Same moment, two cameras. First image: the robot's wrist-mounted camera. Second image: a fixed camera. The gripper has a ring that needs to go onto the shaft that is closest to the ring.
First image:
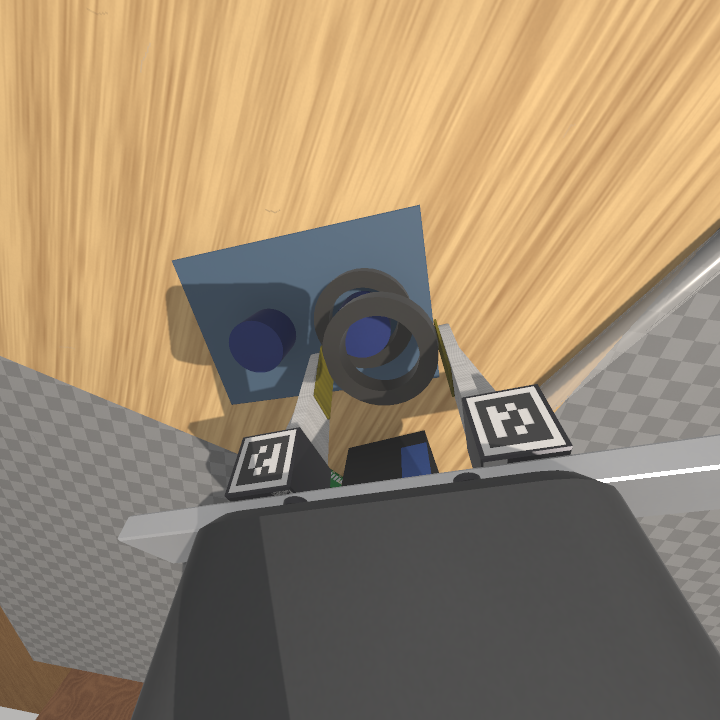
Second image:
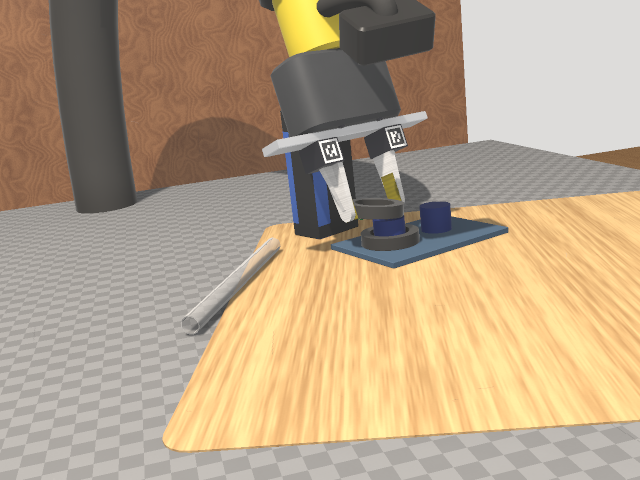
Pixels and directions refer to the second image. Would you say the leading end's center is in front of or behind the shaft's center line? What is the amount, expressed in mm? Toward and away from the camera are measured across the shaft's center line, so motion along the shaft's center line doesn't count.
1.1 mm behind
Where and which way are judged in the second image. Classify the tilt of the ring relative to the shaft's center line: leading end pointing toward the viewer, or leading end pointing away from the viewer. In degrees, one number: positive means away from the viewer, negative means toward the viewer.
-3.5
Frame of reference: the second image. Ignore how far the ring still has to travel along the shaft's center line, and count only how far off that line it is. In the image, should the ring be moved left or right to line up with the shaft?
Right
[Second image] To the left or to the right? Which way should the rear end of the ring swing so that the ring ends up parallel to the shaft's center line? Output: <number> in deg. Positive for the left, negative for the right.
6.2
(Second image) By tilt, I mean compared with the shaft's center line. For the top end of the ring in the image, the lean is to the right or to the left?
right
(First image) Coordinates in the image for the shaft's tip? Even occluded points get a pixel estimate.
(361, 330)
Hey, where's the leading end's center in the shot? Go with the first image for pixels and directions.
(382, 346)
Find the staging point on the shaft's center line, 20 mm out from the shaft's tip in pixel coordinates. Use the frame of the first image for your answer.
(355, 350)
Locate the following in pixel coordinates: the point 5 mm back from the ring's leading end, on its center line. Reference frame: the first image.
(379, 351)
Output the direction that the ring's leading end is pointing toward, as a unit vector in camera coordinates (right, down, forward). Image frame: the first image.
[0.22, -0.40, 0.89]
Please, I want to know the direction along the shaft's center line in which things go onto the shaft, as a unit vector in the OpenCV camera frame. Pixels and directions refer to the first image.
[0.10, -0.40, 0.91]
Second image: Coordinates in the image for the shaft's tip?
(388, 217)
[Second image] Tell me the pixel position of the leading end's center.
(374, 214)
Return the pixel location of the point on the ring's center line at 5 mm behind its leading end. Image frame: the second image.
(374, 207)
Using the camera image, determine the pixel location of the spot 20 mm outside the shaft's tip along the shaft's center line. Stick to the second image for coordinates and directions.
(385, 189)
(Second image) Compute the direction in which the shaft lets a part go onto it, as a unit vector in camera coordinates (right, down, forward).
[0.11, 0.96, 0.26]
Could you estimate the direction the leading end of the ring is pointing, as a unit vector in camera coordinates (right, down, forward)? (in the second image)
[0.00, 0.98, 0.21]
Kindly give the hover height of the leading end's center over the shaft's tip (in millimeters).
2.6
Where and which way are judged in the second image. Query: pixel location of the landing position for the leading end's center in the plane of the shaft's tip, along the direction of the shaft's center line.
(374, 218)
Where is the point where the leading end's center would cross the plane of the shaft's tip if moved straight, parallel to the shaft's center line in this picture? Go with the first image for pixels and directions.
(382, 343)
